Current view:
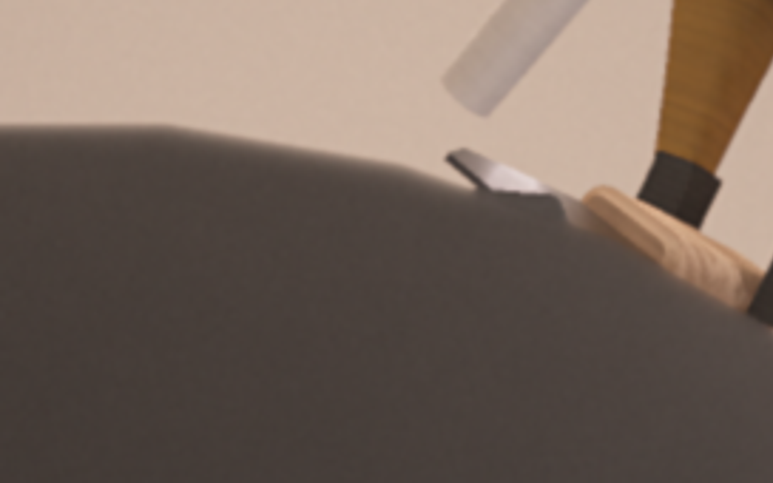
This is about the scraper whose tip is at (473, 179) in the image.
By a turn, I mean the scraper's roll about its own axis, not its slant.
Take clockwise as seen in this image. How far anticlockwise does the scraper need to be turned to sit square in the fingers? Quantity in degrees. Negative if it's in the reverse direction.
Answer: +13

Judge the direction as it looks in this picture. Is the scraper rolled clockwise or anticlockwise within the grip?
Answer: clockwise
